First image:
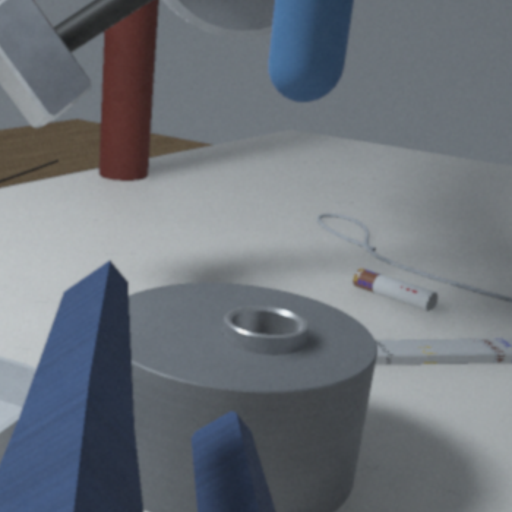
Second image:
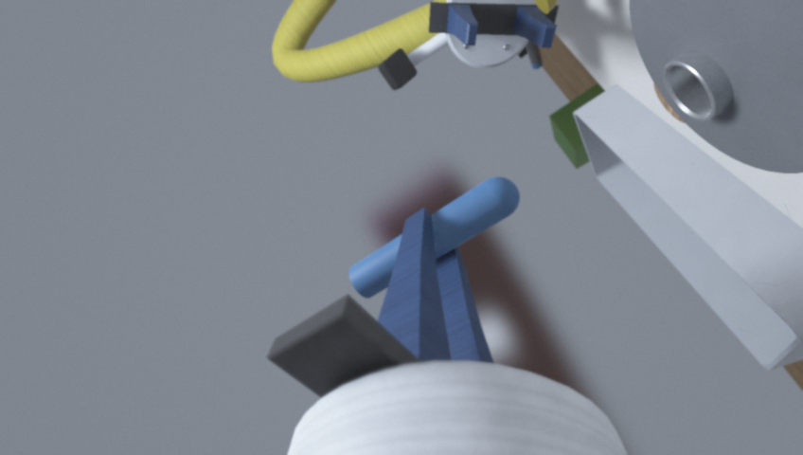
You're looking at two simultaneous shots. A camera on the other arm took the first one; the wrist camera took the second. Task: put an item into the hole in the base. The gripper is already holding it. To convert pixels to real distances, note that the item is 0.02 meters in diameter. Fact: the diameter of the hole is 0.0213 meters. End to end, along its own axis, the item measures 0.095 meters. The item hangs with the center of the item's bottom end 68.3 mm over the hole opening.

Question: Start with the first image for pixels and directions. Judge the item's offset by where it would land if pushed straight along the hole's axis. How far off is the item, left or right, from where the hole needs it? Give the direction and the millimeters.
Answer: 2.3 mm right
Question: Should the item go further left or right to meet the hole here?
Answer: left
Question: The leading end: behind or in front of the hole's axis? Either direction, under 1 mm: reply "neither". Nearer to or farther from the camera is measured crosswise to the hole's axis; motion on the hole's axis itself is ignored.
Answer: in front
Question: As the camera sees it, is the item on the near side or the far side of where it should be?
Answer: the near side
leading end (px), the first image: x=301, y=101
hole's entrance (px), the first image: x=266, y=320
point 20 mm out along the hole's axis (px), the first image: x=273, y=259
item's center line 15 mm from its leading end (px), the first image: x=308, y=43
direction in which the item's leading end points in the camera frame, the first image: [-0.02, 0.91, 0.41]
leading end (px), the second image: x=516, y=186
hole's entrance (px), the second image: x=686, y=92
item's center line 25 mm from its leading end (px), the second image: x=469, y=215
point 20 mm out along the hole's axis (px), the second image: x=632, y=125
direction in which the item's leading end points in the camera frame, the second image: [0.79, -0.51, -0.34]
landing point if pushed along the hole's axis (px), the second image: x=672, y=89
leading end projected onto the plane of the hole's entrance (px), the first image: x=272, y=330
